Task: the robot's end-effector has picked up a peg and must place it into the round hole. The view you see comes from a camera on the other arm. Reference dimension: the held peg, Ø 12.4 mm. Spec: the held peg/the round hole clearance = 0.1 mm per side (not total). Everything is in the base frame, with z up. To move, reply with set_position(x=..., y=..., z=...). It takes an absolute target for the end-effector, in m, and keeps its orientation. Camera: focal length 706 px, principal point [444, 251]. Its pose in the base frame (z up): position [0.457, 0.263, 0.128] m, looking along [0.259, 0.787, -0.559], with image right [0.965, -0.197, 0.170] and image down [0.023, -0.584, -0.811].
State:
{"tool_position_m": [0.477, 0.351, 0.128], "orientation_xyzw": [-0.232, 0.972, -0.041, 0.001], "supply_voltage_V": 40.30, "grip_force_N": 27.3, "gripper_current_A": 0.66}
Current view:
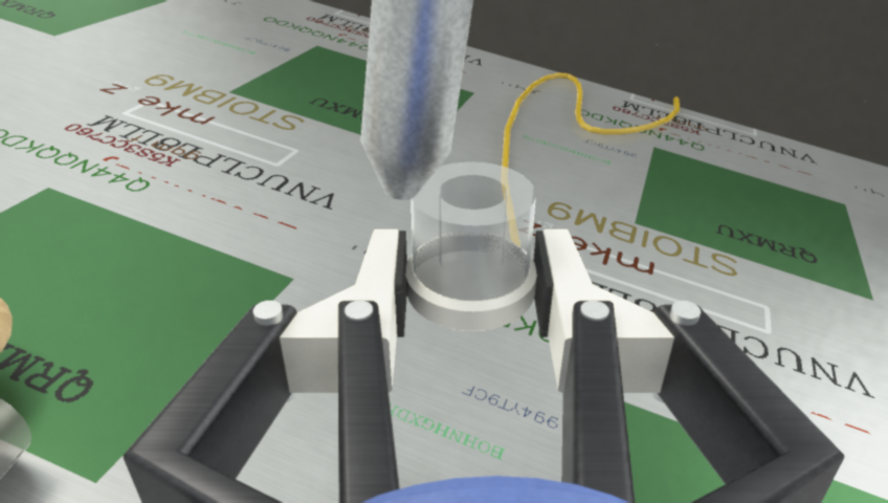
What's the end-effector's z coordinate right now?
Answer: 0.128 m
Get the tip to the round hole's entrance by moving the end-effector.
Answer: set_position(x=0.496, y=0.374, z=0.115)
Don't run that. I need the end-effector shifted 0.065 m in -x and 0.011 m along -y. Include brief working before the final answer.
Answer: Now at [0.477, 0.351, 0.128]
Move by [-0.065, -0.011, 0.000]
x: 0.477 - 0.065 = 0.412
y: 0.351 - 0.011 = 0.340
z: 0.128 + 0.000 = 0.128
Answer: set_position(x=0.412, y=0.340, z=0.128)
